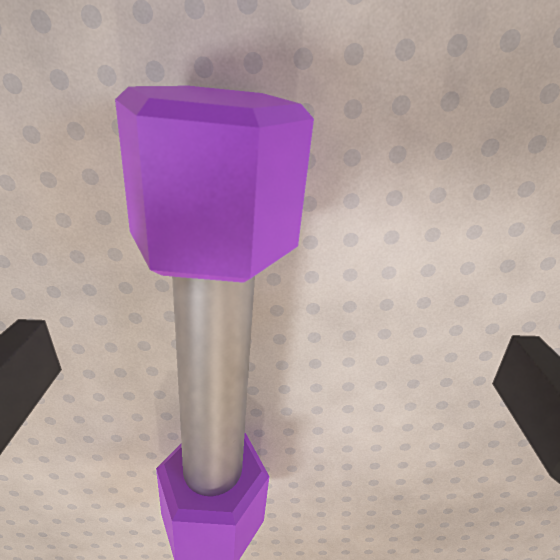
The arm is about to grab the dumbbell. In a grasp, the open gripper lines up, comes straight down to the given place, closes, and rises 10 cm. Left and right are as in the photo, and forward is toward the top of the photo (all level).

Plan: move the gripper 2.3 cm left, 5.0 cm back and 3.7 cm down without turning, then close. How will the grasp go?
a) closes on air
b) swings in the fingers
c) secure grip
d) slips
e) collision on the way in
c

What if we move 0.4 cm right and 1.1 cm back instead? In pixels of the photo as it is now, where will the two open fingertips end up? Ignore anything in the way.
(84, 382) and (506, 395)

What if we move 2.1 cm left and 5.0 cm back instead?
(31, 483) and (376, 494)
